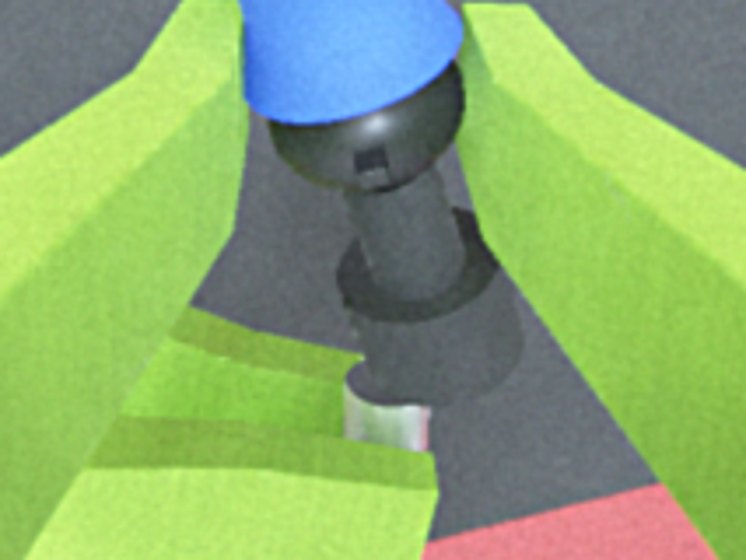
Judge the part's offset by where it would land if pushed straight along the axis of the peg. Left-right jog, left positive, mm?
8 mm
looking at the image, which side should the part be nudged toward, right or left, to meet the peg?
left
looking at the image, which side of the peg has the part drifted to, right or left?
right
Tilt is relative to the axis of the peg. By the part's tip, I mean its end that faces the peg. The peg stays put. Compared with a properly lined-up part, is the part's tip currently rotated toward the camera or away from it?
The tip is rotated 13° away from the camera.
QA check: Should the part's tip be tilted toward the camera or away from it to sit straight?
The tip should be tilted 13° toward the camera.
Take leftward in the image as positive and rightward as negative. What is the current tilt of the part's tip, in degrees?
-16°
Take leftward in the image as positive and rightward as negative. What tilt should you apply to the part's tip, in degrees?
16°
